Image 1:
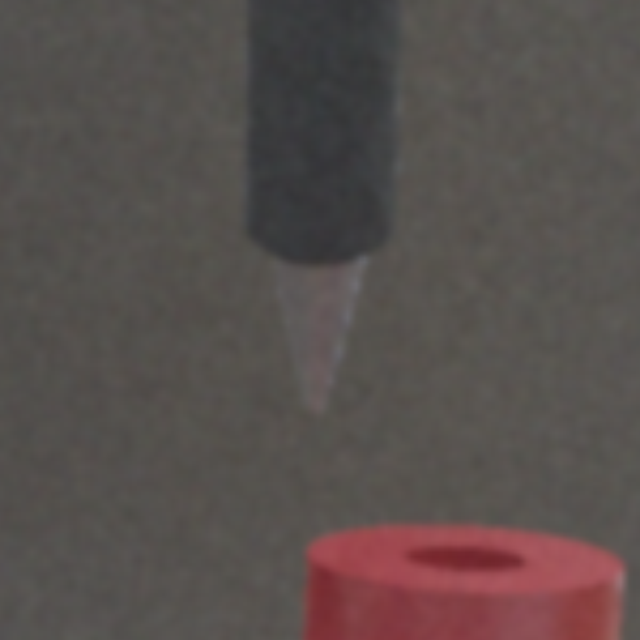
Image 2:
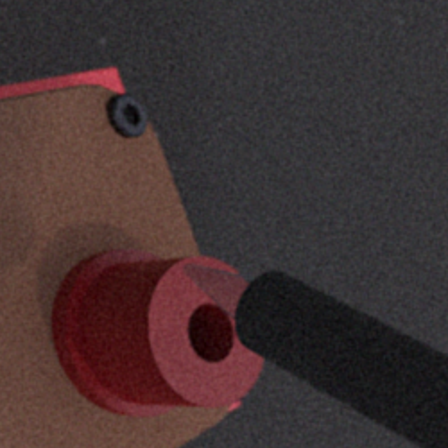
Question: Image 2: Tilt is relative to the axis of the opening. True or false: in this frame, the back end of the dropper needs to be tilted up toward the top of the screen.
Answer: True

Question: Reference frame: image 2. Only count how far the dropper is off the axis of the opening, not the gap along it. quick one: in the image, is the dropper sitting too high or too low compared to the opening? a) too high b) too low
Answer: a

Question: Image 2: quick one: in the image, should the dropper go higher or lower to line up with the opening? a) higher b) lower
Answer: b

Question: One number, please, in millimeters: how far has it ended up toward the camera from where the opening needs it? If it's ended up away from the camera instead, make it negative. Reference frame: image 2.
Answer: +10.8 mm

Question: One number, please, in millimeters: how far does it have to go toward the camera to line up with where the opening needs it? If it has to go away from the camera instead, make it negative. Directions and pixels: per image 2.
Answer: -10.8 mm

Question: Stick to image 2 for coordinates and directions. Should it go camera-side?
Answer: No.
